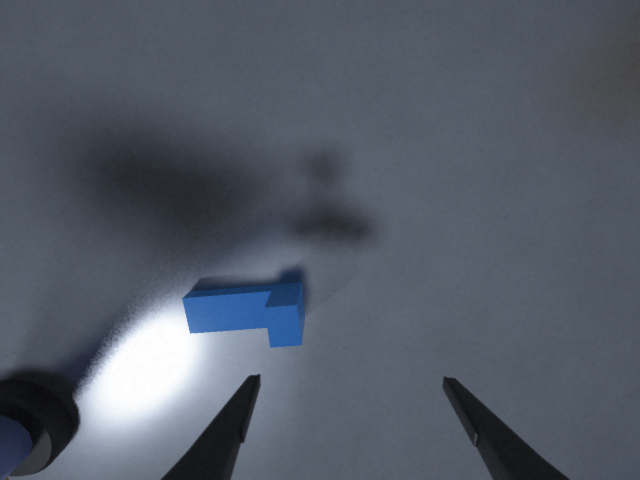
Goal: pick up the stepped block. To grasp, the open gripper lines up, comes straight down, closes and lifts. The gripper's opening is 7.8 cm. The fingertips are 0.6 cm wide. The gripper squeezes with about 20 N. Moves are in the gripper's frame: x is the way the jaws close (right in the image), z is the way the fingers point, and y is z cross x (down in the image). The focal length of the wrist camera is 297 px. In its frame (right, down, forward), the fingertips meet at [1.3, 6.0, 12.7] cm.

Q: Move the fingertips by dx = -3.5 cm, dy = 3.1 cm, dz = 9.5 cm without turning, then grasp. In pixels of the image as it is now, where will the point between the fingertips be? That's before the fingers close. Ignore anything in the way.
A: [293, 328]

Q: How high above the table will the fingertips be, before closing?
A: 2.3 cm

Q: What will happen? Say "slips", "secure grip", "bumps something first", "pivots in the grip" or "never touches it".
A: secure grip

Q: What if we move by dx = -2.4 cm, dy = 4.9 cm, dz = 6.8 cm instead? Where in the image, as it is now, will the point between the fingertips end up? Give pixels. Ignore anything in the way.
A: [305, 372]

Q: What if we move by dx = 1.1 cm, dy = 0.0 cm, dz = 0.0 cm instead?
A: [377, 381]

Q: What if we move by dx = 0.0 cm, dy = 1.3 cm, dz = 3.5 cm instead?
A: [344, 356]

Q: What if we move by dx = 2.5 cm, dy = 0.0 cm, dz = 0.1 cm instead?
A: [408, 380]
